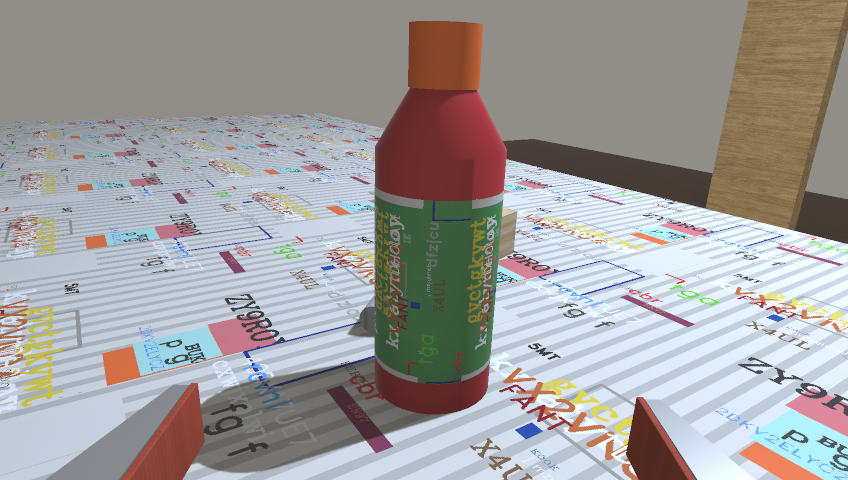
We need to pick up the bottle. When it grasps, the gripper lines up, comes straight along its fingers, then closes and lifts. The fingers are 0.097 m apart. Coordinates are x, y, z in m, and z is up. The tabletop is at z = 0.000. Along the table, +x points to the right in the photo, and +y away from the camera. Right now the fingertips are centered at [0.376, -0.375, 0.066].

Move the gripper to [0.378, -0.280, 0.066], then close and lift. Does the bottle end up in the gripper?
No
